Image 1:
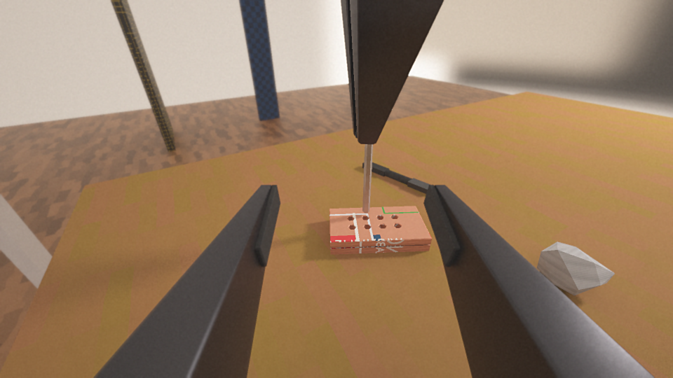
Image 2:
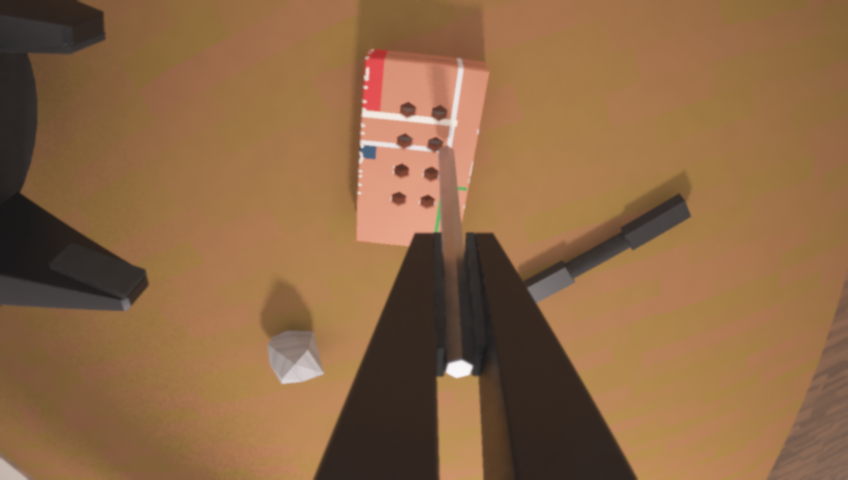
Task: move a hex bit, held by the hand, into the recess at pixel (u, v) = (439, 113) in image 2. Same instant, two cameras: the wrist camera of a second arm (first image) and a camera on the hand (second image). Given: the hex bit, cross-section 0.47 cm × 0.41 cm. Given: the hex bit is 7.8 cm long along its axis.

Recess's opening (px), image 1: (350, 218)
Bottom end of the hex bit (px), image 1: (365, 211)
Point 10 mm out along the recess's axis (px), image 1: (351, 206)
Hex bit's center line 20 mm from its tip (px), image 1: (367, 186)
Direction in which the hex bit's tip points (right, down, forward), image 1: [0.02, 0.85, 0.53]
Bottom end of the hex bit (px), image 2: (446, 152)
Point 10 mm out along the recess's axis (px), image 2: (439, 126)
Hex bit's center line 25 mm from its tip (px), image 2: (448, 194)
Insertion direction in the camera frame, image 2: [0.01, -0.58, 0.81]
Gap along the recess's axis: 2.9 mm
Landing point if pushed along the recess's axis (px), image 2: (445, 147)
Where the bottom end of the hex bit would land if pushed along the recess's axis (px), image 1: (365, 214)
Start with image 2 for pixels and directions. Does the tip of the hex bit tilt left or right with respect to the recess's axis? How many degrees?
0°
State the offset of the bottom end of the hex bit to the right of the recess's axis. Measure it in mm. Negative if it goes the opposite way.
+1.3
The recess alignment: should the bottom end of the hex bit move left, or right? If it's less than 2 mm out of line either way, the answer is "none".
none
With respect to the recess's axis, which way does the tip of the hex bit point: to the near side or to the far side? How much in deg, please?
1° to the far side
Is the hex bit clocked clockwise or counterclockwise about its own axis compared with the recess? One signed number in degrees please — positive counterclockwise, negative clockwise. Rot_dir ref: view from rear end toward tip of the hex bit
-2
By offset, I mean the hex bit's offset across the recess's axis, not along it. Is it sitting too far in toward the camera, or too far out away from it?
Too far out away from it
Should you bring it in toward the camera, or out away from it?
In toward the camera
